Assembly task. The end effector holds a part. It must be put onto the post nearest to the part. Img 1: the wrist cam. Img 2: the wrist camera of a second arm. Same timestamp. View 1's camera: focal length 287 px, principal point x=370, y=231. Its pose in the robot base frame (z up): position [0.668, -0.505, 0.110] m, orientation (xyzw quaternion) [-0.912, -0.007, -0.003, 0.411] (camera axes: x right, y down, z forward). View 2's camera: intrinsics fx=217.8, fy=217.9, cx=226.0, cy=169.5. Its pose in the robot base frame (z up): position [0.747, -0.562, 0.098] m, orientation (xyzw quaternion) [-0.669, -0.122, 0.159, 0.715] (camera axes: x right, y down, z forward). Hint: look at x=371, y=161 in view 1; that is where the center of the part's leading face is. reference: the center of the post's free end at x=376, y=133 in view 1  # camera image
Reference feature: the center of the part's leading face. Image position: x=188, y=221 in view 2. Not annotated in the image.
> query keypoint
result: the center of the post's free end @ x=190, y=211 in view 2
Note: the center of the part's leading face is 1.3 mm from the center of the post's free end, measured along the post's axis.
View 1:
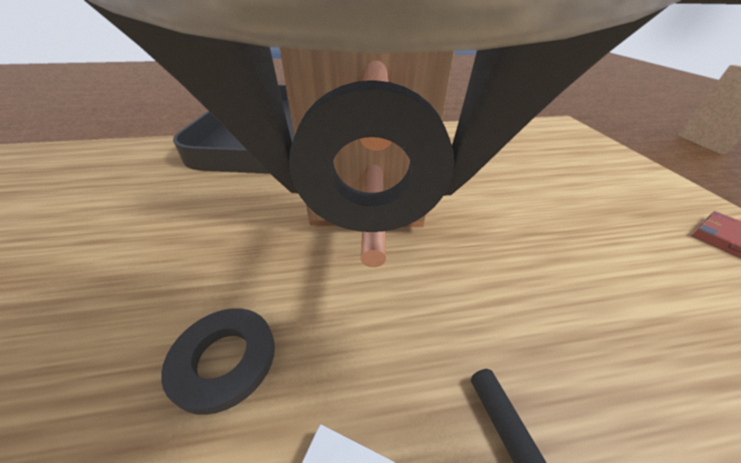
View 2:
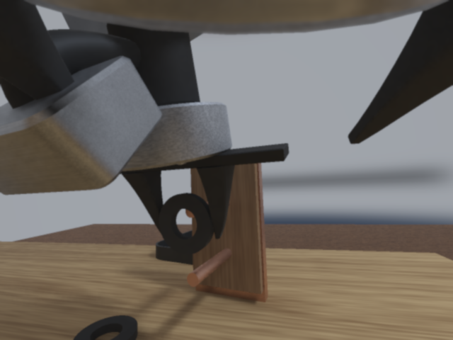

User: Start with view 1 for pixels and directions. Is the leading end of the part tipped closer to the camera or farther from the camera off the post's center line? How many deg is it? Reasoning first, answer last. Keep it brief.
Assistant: If it were straight, the part would be seen about 28° from end-on
It's seen about 31° from end-on
Its rear end leans 31 - 28 = 3° farther from the camera, so its leading end points closer to the camera
So: 3° closer
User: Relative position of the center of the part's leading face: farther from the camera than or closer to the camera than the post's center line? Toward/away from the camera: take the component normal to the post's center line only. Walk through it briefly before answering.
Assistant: View 1: leading end at x=371, y=161, post at x=376, y=133
View 2: leading end at x=188, y=221, post at x=190, y=211
Let g be the gap along the axis, d the offset away from view 1's camera, and s the offset to the right in view 1
s ≈ -1.2 mm
In view 1 it looks 6.6 mm out along the axis: 0.39 g + 0.92 d + 0.02 s = 6.6
In view 2 it looks 2.7 mm out along the axis: 0.54 g + 0.15 d - 0.83 s = 2.7
Solving: g = 1.3 mm, d = 6.6 mm
So: farther
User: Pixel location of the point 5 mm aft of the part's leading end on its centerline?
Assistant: x=371, y=173
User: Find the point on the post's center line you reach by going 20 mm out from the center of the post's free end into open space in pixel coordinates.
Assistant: x=377, y=178
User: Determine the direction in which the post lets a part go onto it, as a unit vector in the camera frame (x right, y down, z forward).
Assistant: [0.01, -0.66, 0.75]
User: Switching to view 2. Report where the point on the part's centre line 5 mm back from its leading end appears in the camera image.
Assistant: x=184, y=223
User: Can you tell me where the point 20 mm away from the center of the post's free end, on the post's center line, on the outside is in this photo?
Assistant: x=171, y=215
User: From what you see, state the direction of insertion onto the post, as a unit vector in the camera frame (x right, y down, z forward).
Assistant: [0.39, 0.05, 0.92]
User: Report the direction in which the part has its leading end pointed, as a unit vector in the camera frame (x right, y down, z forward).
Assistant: [0.38, -0.01, 0.93]
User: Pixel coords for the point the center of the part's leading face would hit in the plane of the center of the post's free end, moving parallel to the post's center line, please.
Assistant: x=189, y=221
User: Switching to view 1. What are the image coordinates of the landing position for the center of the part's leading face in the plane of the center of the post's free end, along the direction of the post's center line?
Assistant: x=371, y=159
